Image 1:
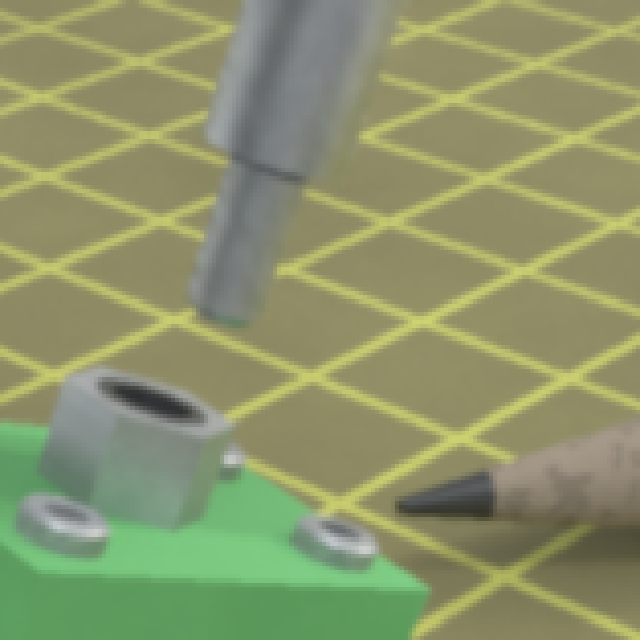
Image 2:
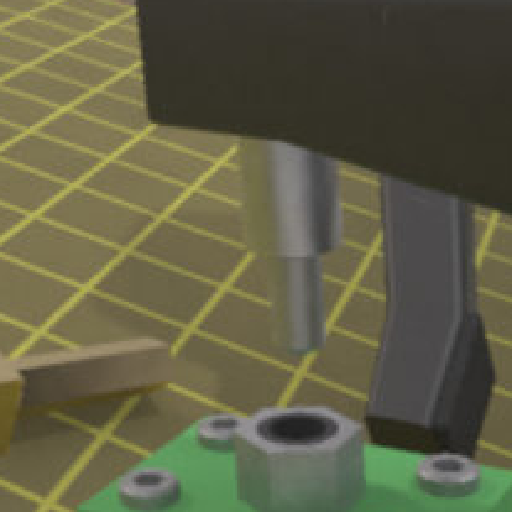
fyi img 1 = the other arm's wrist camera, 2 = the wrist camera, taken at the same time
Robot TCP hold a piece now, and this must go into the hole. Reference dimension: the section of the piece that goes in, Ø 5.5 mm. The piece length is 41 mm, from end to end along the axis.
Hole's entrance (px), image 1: (151, 401)
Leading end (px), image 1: (219, 318)
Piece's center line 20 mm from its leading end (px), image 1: (320, 15)
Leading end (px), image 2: (300, 347)
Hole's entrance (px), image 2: (297, 428)
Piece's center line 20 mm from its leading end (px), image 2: (287, 157)
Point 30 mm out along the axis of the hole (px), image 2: (276, 136)
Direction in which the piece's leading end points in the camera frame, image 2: [0.08, 0.99, 0.10]
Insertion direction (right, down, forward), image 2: [0.08, 0.99, 0.09]
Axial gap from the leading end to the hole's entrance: 0.73 cm
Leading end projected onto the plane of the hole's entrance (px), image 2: (305, 416)
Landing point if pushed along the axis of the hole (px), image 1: (184, 419)
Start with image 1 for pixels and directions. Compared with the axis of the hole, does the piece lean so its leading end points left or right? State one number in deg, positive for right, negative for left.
+0.6
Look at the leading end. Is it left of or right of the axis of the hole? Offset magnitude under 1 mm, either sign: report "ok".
Right
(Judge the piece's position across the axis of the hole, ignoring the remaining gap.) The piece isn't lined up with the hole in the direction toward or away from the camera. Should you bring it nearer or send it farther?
Farther
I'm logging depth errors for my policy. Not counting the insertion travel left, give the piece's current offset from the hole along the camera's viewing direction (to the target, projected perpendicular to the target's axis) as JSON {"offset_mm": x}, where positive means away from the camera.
{"offset_mm": -1.8}
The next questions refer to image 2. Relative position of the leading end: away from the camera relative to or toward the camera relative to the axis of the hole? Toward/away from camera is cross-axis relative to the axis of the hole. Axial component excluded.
Away
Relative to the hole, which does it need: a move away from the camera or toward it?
toward
